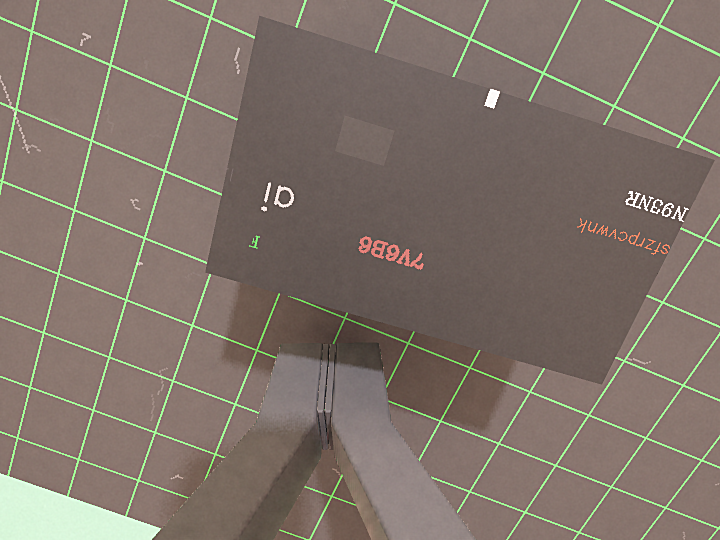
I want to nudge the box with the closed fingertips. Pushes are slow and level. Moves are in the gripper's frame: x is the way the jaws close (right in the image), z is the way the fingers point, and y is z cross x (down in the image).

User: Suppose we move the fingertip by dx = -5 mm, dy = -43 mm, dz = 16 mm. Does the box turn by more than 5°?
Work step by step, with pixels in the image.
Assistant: The push goes from [331, 363] to [294, 149].
In the image, it goes mostly up.
The center of mass is at [434, 198]. Projected to the push's height, it's at [429, 189].
The push's line passes left of the center of mass.
Pushing up, left of the center of mass, turns it clockwise.
Answer: Yes

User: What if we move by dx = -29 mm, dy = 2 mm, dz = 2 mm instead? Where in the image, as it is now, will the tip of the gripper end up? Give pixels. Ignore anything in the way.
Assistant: [202, 364]
